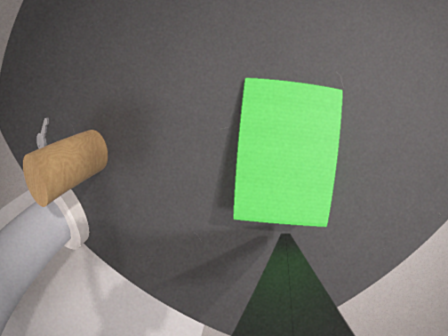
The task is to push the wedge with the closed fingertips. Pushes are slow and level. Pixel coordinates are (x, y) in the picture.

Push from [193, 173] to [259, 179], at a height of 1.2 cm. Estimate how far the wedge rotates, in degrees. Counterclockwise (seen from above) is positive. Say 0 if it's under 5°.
11
